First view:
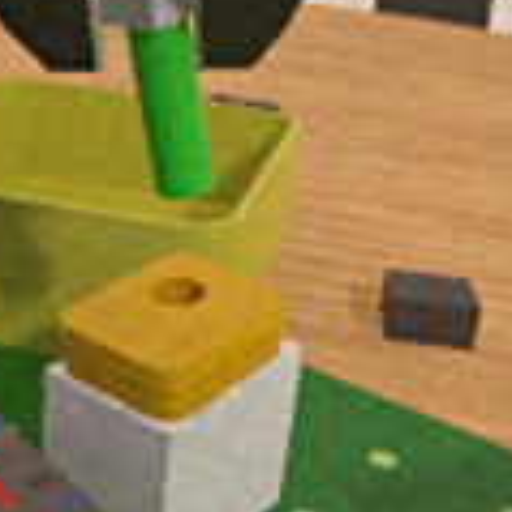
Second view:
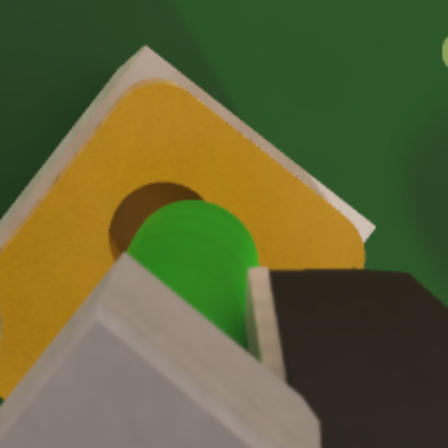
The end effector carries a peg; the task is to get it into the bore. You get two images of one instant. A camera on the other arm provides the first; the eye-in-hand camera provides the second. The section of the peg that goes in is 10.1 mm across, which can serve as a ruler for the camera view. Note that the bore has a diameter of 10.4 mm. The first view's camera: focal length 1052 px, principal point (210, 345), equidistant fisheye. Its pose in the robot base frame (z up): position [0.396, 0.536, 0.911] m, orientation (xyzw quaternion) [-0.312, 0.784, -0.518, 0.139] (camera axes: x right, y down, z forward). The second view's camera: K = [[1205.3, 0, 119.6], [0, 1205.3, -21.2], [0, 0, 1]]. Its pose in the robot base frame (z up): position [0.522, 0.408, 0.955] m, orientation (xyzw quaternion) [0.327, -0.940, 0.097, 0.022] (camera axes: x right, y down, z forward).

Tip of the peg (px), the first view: (185, 186)
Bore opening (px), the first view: (177, 291)
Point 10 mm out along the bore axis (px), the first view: (176, 241)
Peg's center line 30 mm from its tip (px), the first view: (155, 22)
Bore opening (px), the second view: (163, 237)
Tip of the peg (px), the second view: (193, 264)
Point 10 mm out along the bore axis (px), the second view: (168, 257)
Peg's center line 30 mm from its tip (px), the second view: (148, 410)
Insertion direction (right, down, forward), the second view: [0.00, 0.04, 1.00]
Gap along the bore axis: 19.9 mm
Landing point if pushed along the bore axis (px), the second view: (180, 222)
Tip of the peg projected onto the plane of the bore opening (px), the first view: (186, 287)

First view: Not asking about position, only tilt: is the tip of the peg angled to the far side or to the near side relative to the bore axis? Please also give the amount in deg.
Far side, 3.0°

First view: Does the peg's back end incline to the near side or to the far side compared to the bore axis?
Near side

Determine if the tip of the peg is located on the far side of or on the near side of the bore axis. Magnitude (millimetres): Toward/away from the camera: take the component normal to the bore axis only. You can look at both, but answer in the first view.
Far side, 1.3 mm

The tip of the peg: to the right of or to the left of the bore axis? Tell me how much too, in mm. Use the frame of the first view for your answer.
Right, 1.7 mm

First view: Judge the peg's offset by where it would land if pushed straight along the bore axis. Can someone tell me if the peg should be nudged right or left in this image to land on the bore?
It should be nudged left.

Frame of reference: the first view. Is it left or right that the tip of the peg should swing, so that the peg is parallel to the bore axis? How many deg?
Left, 8.4°

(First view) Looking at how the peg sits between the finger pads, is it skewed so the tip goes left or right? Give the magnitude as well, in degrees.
Right, 8.3°

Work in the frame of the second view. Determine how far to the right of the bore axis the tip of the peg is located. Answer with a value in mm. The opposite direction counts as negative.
+1.6

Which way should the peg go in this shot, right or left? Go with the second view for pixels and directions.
It should go left.
